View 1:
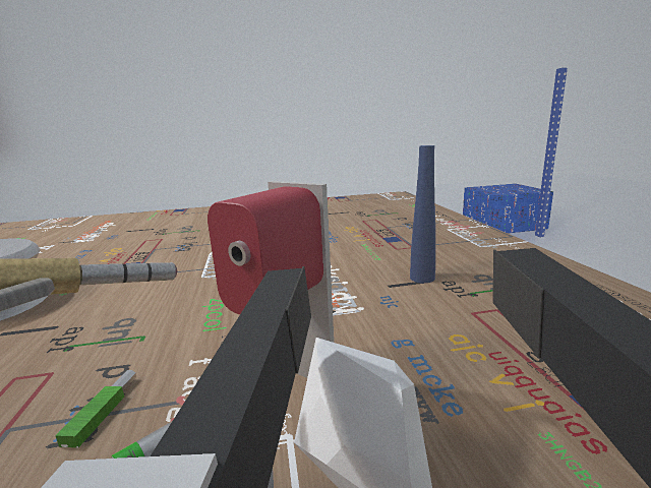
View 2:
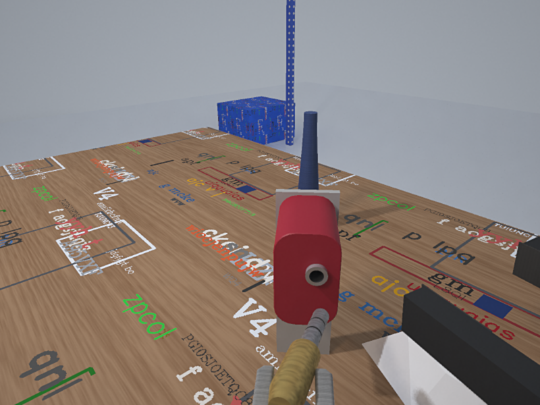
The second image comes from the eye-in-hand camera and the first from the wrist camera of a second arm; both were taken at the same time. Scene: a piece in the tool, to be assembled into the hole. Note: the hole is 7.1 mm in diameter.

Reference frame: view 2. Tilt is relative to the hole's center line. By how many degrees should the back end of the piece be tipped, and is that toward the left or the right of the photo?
12.0°, toward the right.

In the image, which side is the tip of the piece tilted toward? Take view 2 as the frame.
Right

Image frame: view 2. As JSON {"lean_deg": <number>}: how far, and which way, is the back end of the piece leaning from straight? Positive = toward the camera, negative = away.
{"lean_deg": 15.5}

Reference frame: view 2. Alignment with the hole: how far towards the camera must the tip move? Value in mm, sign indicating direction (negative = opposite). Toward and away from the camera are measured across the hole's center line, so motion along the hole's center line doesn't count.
-3
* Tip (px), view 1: (174, 271)
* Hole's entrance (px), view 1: (237, 254)
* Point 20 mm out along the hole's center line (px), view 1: (198, 269)
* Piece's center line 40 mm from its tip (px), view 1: (35, 276)
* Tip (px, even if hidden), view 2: (321, 314)
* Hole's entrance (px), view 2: (316, 276)
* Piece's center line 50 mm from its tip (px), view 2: (288, 390)
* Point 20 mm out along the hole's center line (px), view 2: (317, 303)
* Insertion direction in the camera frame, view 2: [0.08, -0.41, 0.91]
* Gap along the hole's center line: 31 mm
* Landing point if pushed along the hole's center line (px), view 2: (319, 271)
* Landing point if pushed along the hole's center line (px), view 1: (237, 247)
